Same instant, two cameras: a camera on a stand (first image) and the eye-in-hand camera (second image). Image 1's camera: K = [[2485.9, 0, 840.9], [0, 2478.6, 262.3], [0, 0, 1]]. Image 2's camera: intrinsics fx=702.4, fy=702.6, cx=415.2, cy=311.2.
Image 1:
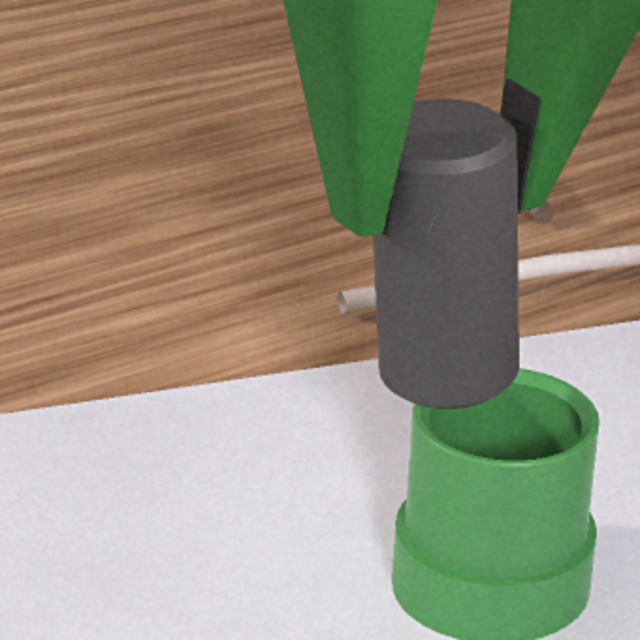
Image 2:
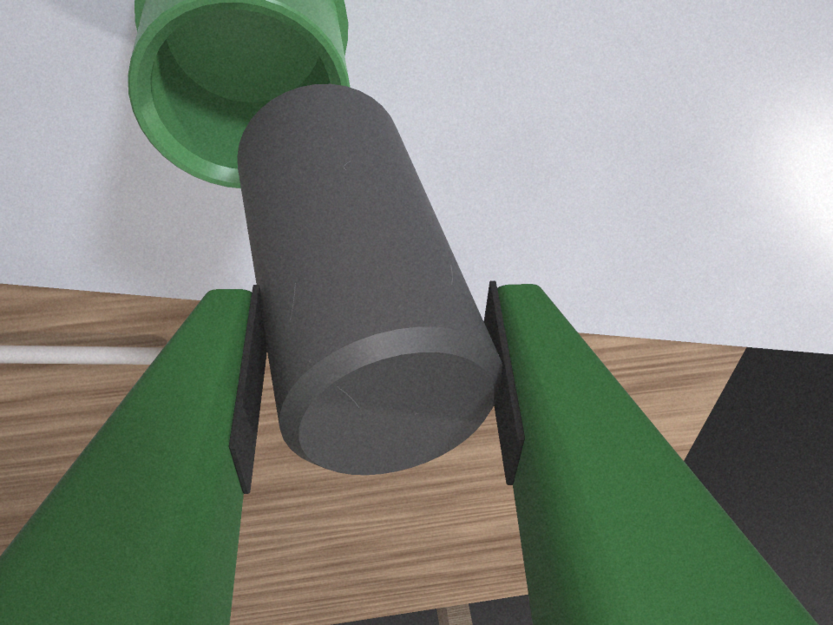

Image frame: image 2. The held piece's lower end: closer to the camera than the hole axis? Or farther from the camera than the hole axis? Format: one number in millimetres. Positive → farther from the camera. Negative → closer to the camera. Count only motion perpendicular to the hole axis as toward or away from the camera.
3
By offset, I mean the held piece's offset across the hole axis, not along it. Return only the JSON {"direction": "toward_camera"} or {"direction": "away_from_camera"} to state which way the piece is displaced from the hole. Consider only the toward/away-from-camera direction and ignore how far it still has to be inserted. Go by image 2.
{"direction": "away_from_camera"}
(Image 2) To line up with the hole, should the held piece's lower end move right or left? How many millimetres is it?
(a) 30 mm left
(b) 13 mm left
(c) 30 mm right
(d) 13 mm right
b
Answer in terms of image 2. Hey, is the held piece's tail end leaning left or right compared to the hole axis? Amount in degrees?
6° right
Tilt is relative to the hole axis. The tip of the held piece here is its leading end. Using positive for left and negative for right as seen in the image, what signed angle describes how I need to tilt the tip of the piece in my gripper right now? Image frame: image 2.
-6°
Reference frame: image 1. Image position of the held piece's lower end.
[449, 374]
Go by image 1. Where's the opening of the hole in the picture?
[506, 413]
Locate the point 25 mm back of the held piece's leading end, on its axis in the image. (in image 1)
[446, 272]
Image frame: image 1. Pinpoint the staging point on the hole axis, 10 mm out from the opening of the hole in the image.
[510, 373]
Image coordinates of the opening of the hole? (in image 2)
[243, 102]
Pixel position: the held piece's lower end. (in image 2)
[319, 153]
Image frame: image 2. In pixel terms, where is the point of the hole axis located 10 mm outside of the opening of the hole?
[242, 132]
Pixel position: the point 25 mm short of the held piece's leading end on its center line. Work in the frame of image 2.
[346, 244]
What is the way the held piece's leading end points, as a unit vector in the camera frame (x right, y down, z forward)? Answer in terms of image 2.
[-0.26, -0.71, 0.66]
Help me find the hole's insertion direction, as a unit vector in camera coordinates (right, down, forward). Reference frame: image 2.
[-0.15, -0.72, 0.67]
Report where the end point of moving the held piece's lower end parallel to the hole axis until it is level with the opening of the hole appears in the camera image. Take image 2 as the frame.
[315, 118]
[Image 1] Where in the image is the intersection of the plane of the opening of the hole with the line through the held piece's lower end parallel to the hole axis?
[446, 421]
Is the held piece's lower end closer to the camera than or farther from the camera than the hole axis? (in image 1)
Closer
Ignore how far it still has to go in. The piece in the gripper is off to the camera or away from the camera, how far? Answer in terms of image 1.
To the camera, 5 mm.
